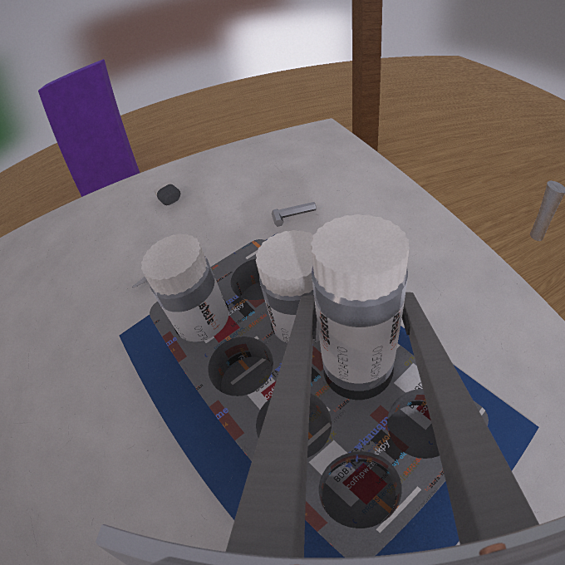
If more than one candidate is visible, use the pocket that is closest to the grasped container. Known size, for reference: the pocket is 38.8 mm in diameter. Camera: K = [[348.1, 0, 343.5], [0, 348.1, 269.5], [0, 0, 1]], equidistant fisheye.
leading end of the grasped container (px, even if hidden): [358, 361]
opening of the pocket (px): [358, 367]
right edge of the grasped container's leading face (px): [389, 362]
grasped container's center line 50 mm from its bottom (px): [359, 297]
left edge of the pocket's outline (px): [323, 365]
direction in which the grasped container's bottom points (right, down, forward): [0.02, 0.73, 0.68]
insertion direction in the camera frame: [0.01, 0.69, 0.73]
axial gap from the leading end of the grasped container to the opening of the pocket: 9.2 mm

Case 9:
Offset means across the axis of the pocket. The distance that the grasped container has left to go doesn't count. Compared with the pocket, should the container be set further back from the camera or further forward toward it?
Further back

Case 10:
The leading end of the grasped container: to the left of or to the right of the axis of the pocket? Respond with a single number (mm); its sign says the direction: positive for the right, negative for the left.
-0.2

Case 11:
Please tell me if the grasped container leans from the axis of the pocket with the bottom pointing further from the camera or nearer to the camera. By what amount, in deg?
nearer, 4°
